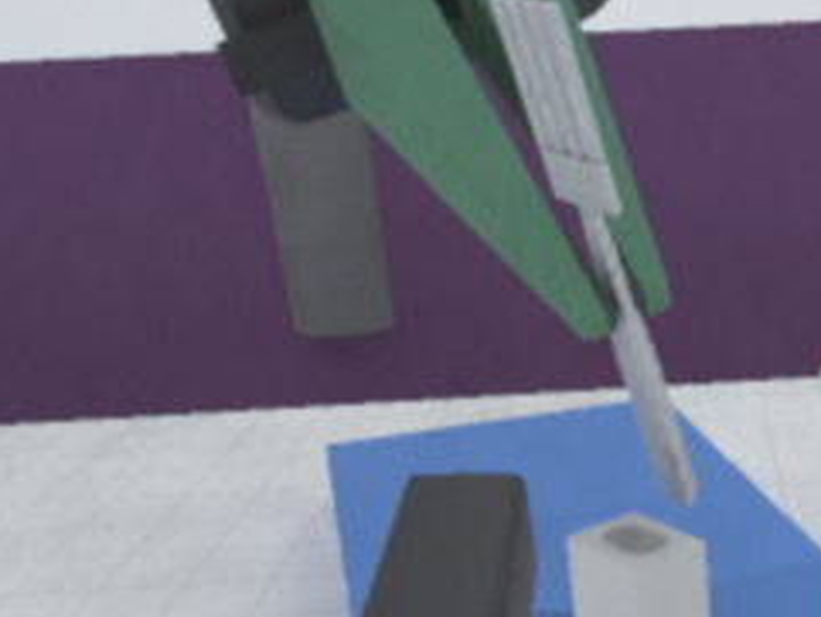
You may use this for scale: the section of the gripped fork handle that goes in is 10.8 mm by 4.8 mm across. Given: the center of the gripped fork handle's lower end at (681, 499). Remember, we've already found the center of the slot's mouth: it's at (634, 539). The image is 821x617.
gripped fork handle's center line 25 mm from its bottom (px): (652, 407)
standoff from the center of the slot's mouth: 2.7 mm
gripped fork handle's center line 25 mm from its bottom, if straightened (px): (674, 390)
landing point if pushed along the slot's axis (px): (682, 511)
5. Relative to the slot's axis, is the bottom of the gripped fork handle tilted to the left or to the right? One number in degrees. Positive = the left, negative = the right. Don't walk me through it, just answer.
-11
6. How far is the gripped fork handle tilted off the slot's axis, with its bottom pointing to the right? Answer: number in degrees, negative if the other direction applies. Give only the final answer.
11
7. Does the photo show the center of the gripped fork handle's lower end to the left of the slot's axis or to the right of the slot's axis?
right
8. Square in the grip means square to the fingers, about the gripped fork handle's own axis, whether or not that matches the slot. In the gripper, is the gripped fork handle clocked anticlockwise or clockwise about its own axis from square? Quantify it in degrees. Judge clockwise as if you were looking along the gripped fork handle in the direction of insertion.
Unclear from this view: probably between 1 deg clockwise and 32 deg anticlockwise. I'd look again from closer, or from another side.
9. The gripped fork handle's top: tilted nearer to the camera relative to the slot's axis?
yes
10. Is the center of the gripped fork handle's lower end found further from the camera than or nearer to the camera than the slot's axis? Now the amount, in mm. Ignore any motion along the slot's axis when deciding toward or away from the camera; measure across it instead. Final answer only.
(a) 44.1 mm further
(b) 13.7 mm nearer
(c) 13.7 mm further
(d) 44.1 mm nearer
c
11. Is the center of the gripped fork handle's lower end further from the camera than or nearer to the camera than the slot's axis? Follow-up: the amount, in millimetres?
13.7 mm further
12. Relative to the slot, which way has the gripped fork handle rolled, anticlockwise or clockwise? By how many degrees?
Can't tell exactly from this view: probably between 28 deg clockwise and 5 deg anticlockwise. I'd look again from closer, or from another side.
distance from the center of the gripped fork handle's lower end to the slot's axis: 17.5 mm
